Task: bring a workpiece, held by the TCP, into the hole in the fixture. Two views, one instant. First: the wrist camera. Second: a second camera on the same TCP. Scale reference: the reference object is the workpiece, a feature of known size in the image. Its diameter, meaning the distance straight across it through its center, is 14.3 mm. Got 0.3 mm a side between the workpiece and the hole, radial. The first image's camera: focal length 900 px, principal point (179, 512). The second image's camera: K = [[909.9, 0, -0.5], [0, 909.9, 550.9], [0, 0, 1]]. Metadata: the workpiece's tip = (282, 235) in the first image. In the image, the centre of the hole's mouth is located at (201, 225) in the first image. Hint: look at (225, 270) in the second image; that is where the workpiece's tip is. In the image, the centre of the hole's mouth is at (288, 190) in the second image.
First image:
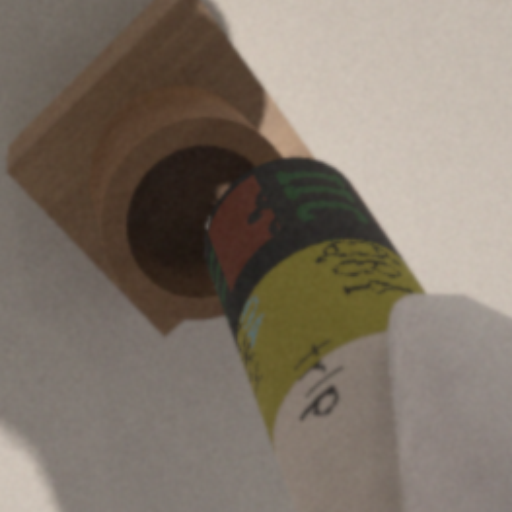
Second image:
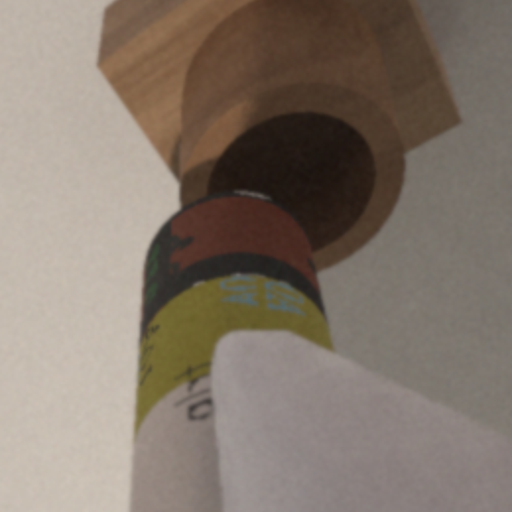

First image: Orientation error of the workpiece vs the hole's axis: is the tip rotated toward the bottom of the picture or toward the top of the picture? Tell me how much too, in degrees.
up, 10 degrees

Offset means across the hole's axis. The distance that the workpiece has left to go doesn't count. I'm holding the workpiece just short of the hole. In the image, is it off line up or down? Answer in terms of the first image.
up

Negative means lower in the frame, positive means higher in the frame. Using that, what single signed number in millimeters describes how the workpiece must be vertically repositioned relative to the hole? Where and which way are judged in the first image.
-2 mm
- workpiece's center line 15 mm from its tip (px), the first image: (329, 327)
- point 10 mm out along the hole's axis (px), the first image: (220, 258)
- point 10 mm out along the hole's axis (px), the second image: (295, 257)
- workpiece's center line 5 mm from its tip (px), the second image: (227, 299)
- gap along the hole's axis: 0.010 m
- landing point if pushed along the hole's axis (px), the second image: (223, 203)
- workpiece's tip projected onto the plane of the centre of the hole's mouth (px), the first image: (258, 203)

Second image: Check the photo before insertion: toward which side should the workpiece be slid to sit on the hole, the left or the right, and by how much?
The right, 6 mm

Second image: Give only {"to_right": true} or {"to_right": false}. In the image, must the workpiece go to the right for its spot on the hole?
{"to_right": true}
